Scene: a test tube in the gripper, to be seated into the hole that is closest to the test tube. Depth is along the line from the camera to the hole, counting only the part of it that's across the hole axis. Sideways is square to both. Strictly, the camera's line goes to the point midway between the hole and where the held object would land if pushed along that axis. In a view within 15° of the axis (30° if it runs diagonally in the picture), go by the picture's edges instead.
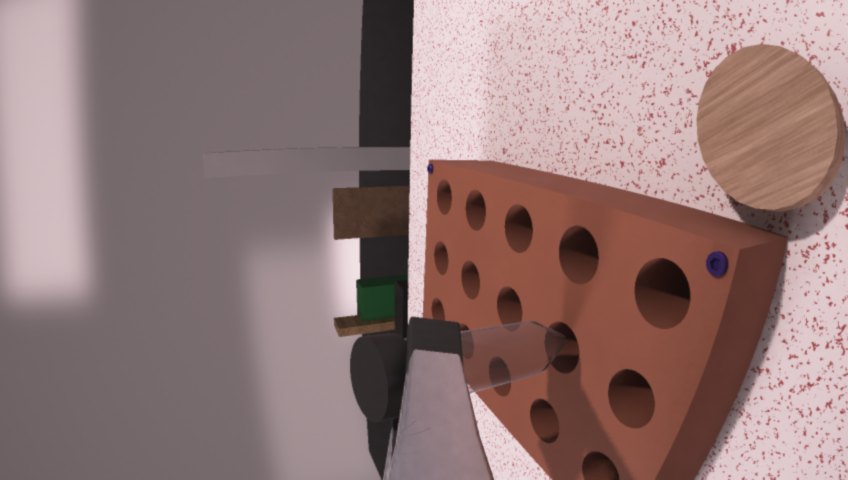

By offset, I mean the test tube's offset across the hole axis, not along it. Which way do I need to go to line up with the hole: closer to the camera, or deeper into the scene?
Deeper into the scene.

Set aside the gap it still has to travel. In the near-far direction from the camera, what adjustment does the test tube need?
Move it farther from the camera.

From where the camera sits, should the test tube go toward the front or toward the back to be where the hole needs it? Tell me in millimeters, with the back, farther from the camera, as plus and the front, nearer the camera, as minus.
+2.5 mm

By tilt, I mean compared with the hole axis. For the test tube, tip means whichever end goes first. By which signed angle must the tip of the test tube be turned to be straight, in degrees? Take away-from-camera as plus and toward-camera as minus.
-12.5°

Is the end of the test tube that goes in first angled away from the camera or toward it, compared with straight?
away

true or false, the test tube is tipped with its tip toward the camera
false

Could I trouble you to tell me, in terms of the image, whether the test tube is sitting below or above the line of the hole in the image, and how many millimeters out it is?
Above, 3.0 mm
